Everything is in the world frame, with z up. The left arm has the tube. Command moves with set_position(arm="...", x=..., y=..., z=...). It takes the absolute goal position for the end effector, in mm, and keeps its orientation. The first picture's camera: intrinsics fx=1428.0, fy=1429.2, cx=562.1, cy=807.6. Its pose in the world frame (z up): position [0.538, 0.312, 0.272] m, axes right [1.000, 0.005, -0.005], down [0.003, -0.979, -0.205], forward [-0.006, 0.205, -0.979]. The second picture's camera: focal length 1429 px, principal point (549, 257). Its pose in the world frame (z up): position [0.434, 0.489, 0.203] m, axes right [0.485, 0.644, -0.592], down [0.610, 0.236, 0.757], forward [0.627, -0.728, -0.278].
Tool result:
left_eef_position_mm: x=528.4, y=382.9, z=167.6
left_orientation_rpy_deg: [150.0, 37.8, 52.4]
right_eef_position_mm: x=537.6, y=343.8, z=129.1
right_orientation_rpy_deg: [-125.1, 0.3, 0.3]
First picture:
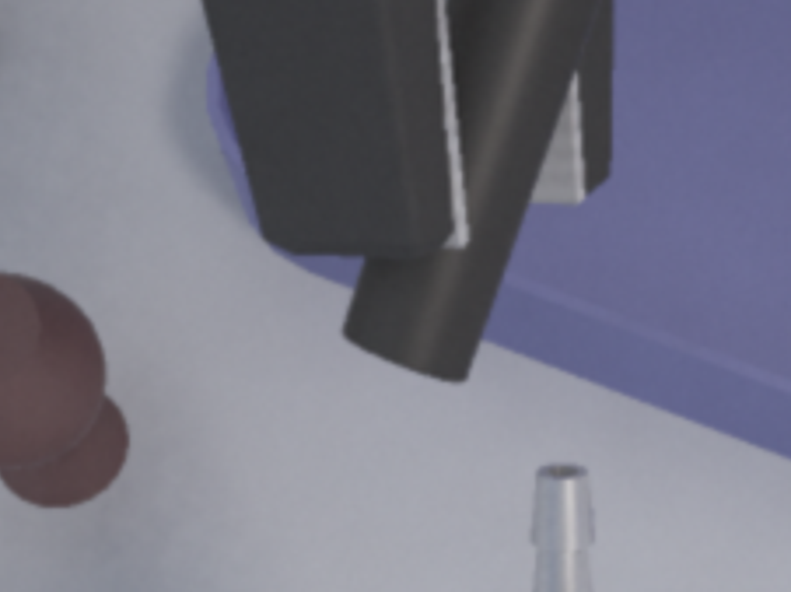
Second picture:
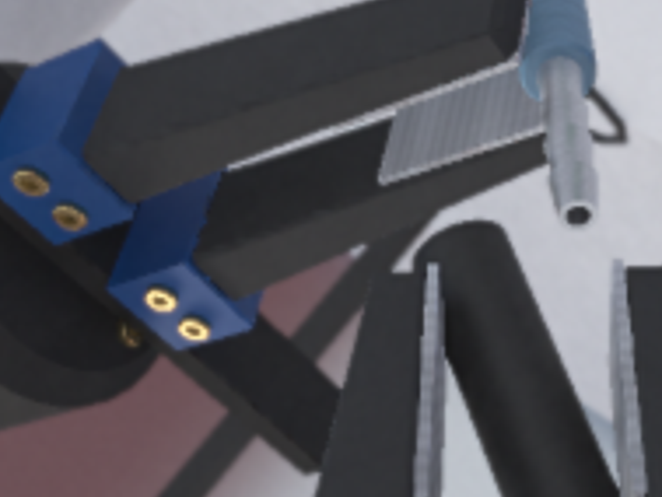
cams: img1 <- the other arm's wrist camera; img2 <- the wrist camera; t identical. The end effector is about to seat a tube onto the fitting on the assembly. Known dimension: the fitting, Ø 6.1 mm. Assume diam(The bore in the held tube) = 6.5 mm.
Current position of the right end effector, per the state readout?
x=537.6, y=343.8, z=129.1
